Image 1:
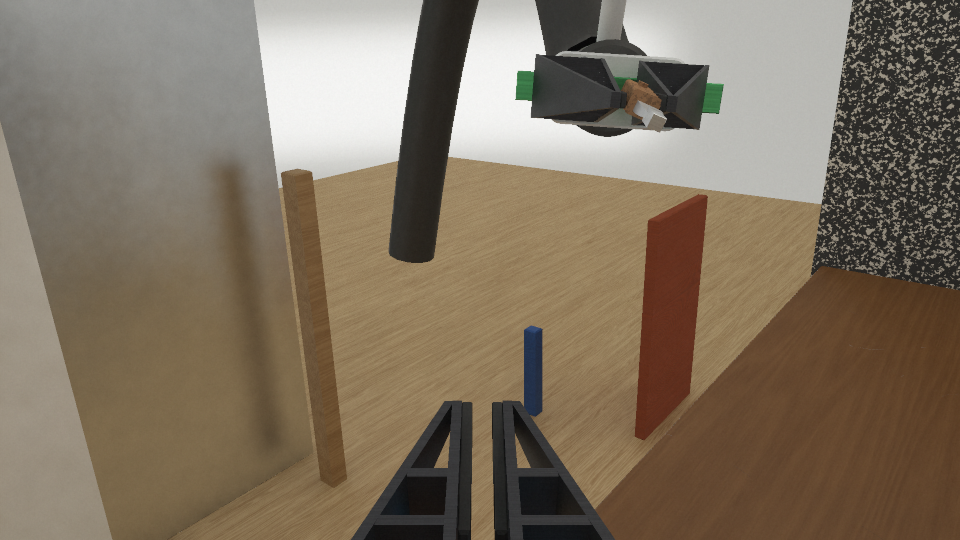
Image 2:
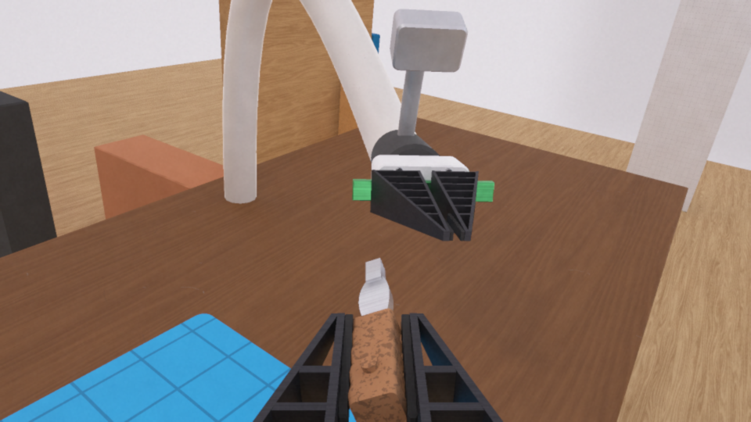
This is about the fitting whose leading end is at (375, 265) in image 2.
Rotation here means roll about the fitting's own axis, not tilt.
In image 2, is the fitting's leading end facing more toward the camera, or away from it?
away

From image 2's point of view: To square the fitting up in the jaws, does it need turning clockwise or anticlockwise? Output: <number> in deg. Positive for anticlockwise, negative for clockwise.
-19

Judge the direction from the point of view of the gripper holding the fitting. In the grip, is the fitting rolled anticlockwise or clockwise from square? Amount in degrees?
19 degrees anticlockwise

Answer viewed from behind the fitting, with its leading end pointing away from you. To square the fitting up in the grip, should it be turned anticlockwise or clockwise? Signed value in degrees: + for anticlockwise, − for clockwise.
-19

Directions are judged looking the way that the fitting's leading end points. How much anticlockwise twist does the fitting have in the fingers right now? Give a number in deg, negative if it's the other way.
19
